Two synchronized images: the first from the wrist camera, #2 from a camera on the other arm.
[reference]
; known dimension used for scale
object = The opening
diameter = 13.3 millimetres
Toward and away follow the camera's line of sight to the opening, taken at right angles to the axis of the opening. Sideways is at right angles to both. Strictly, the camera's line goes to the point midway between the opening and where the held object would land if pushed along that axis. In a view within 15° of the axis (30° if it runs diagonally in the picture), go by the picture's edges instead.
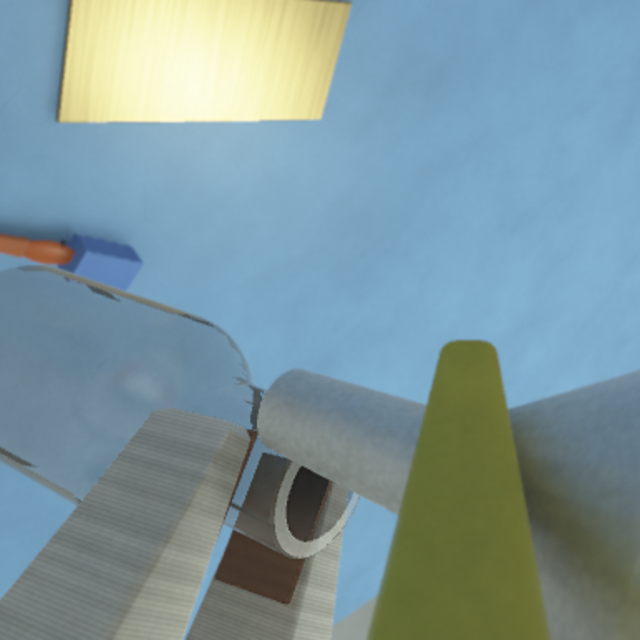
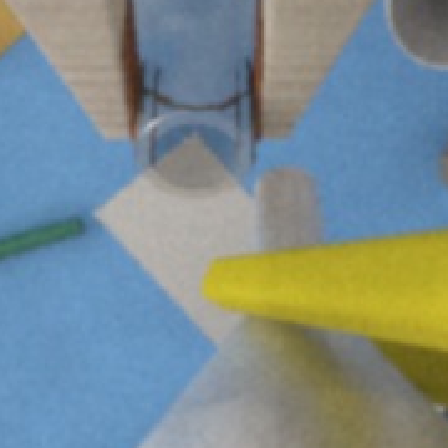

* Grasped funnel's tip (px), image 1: [288, 409]
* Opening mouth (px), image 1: [323, 489]
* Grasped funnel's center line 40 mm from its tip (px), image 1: [600, 532]
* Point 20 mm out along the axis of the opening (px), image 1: [453, 547]
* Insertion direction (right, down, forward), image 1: [-0.84, -0.18, 0.51]
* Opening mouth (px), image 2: [195, 157]
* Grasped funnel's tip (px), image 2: [285, 189]
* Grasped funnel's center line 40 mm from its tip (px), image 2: [297, 414]
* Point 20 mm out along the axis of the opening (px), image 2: [192, 262]
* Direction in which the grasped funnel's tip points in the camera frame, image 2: [0.00, -0.80, 0.59]
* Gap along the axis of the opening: 0.2 mm
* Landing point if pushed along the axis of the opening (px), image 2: [285, 188]
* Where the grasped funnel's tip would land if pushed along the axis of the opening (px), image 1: [287, 408]
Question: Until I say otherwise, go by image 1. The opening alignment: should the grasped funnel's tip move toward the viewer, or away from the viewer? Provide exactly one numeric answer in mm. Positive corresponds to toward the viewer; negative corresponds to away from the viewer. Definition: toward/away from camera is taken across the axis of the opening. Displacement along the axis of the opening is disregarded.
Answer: -13.4
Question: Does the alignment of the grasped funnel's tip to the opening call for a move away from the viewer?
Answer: Yes
